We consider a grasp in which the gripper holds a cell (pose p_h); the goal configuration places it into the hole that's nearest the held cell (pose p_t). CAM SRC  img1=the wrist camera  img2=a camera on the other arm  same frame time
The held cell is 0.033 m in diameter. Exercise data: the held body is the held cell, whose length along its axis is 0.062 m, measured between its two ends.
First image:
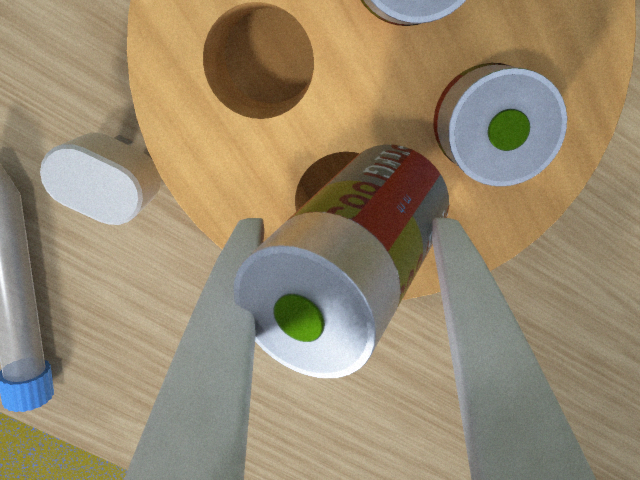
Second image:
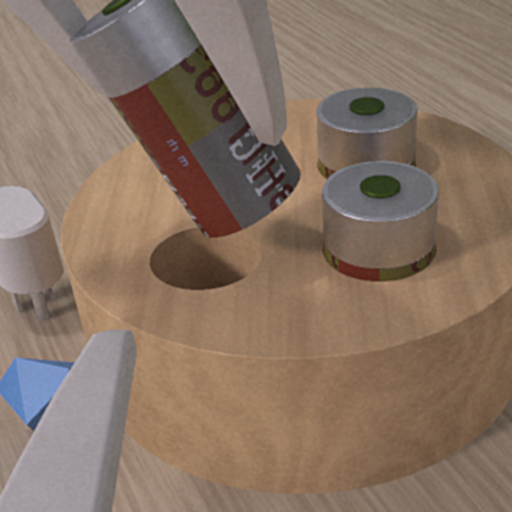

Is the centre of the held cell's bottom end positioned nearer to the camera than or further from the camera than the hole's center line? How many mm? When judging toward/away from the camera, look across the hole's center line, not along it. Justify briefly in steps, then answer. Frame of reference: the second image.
The second image: tip at (250, 201), hole at (206, 256)
The first image: tip at (393, 197), hole at (345, 201)
Let g be the gap along the axis, d the offset away from the second image's camera, and s the offset to the right in the second image
s ≈ 14.7 mm
In the second image it looks 13.7 mm out along the axis: 0.83 g + 0.56 d - 0.02 s = 13.7
In the first image it looks 1.0 mm out along the axis: 0.29 g - 0.84 d - 0.46 s = 1.0
Solving: g = 18.7 mm, d = -2.8 mm
Final answer: nearer, 2.8 mm
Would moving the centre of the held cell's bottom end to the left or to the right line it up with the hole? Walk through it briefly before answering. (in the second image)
Tip at (250, 201), hole at (206, 256)
Gap along the axis ≈ 18.6 mm
Pushed straight in, it lands at (255, 256)
Its miss has a component of 49.5 px to the right
Scale that way ≈ 3.36 px/mm
Offset = 49.5 / 3.36 = 14.7 mm
Final answer: left
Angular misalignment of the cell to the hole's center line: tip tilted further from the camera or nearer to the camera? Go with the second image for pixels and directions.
nearer
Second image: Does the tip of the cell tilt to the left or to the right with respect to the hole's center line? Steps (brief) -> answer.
Tip at (250, 201)
50 mm back along its center line: (149, 43)
If it were straight, that would be at (233, 23)
The difference has a component of 86.8 px to the left
At about 4.03 px/mm, that's 86.8 / 4.03 = 21.5 mm
Its back end leans asin(21.5 / 50) = 25° that way, so its tip points to the right
Final answer: right
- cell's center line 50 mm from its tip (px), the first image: (322, 288)
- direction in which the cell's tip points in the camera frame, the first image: [0.42, -0.46, 0.78]
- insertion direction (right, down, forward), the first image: [0.00, -0.36, 0.93]
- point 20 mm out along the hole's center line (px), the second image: (197, 197)
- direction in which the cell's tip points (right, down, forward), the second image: [0.48, 0.71, 0.52]
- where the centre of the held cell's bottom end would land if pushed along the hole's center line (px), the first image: (386, 181)
